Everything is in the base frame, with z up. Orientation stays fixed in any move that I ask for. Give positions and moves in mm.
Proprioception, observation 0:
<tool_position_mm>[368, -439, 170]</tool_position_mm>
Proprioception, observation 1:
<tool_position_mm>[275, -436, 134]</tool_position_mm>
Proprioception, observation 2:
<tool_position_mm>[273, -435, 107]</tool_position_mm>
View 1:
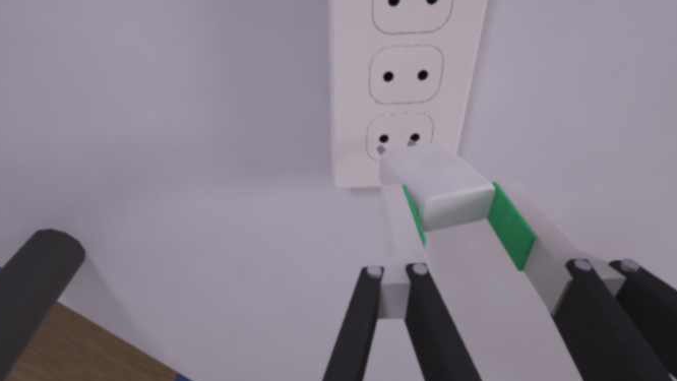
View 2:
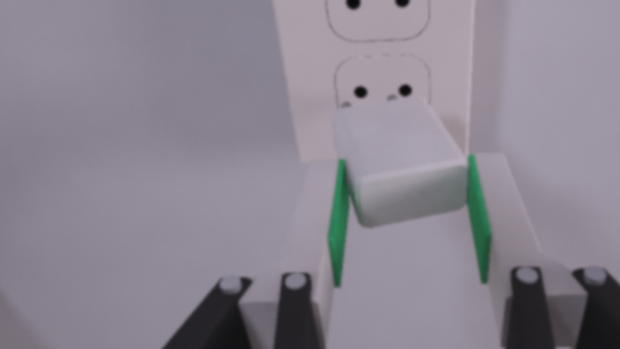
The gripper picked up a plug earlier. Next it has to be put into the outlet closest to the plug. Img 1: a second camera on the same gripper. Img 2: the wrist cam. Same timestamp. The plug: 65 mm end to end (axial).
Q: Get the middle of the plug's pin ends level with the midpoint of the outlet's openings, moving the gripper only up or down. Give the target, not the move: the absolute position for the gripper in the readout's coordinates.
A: [273, -435, 94]
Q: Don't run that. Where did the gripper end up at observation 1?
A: [275, -436, 134]
